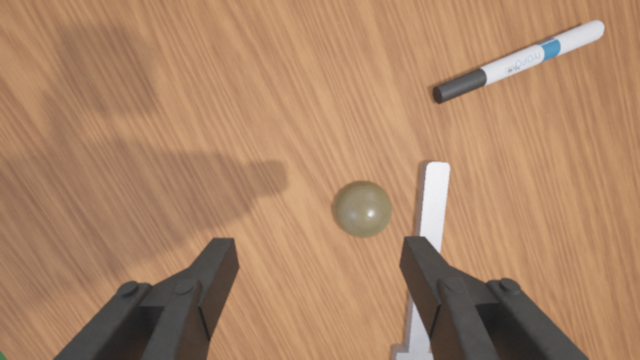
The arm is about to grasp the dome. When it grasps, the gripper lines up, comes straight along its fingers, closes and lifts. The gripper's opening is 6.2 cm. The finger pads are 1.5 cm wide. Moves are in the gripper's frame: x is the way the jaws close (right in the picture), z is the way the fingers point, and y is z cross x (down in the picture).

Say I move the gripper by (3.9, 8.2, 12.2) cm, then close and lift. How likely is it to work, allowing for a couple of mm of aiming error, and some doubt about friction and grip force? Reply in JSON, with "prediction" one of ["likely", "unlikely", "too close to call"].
{"prediction": "too close to call"}

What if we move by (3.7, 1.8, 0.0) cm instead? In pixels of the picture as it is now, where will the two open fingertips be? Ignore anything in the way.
(335, 286) and (486, 285)

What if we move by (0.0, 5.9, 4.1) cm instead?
(270, 281) and (368, 280)

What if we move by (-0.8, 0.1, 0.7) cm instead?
(221, 244) and (374, 243)

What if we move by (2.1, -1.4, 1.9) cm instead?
(295, 197) and (441, 196)
